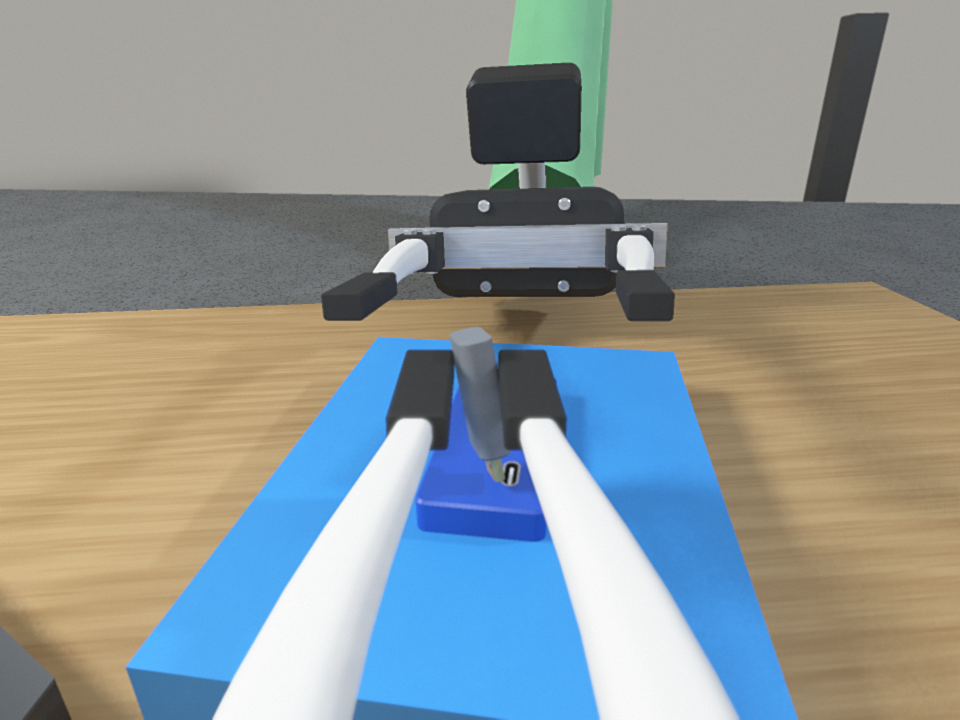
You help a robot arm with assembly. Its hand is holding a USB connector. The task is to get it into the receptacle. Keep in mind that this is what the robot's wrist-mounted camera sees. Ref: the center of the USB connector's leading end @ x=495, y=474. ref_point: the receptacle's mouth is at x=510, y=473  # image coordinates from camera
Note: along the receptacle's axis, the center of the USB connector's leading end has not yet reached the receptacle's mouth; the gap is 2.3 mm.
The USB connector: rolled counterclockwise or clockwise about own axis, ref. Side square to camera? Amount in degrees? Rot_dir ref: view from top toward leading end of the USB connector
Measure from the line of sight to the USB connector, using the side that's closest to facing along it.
counterclockwise, 11°

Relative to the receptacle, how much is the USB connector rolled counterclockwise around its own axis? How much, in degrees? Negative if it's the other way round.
24

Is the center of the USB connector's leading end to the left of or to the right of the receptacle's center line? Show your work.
Leading end at x=495, y=474, receptacle at x=510, y=473
Gap along the axis ≈ 2.3 mm
Pushed straight in, it lands at x=495, y=482
Its miss has a component of 14.9 px left
Scale that way ≈ 4.27 px/mm
Offset = 14.9 / 4.27 = 3.5 mm
Answer: left

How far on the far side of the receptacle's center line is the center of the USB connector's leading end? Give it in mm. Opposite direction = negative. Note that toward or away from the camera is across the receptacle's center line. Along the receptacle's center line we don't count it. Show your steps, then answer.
Leading end at x=495, y=474, receptacle at x=510, y=473
Gap along the axis ≈ 2.3 mm
Pushed straight in, it lands at x=495, y=482
Its miss has a component of 9.5 px to the near side
Scale that way ≈ 2.54 px/mm
Offset = 9.5 / 2.54 = 3.7 mm
Answer: -3.7

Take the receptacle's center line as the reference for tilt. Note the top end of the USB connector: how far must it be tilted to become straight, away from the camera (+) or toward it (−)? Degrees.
-6°

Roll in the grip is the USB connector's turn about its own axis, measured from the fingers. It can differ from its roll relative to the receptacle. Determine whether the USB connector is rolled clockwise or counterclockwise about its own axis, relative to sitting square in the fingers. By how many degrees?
counterclockwise, 14°

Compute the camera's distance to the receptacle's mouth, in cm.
14.9 cm

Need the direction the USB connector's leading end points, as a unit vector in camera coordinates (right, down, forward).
[0.18, 0.94, 0.30]
